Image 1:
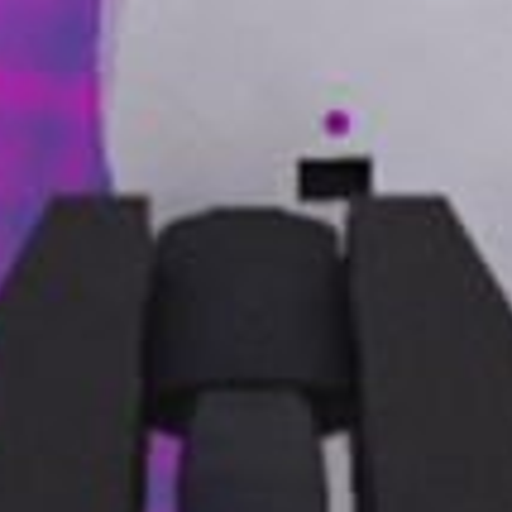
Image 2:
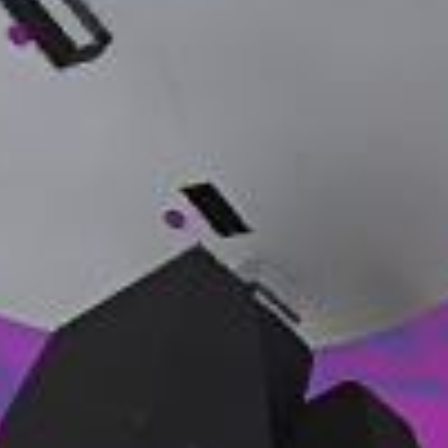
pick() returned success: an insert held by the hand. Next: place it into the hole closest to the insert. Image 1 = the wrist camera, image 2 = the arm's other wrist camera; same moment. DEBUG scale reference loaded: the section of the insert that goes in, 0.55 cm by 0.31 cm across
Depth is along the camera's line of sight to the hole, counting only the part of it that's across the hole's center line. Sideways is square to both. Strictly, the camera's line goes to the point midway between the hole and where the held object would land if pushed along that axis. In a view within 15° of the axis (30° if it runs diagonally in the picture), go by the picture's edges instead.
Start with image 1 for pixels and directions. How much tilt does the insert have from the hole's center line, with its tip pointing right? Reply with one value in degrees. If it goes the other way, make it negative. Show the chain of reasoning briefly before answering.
Tip at (247, 205)
30 mm back along its center line: (251, 451)
If it were straight, that would be at (328, 439)
The difference has a component of 76.3 px left
At about 17.48 px/mm, that's 76.3 / 17.48 = 4.4 mm
Its tail end leans asin(4.4 / 30) = 8° that way, so its tip points right
So: 8

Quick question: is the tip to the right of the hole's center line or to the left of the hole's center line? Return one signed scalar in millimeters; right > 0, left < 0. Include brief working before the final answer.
Tip at (247, 205), hole at (334, 179)
Gap along the axis ≈ 0.4 mm
Pushed straight in, it lands at (246, 203)
Its miss has a component of 90.8 px left
Scale that way ≈ 13.19 px/mm
Offset = 90.8 / 13.19 = 6.9 mm
So: -6.9
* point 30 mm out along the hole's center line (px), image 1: (441, 402)
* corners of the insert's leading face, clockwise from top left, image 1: (222, 192), (272, 192), (272, 218), (222, 218)
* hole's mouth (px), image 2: (215, 210)
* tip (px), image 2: (274, 267)
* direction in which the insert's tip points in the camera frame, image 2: [0.28, -0.68, 0.67]
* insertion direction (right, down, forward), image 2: [0.39, -0.58, 0.71]
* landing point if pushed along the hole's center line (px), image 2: (276, 264)

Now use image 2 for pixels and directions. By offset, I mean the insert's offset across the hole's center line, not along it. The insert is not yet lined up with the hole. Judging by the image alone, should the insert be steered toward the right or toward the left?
Toward the left

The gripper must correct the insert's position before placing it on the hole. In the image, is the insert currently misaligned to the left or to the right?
To the right
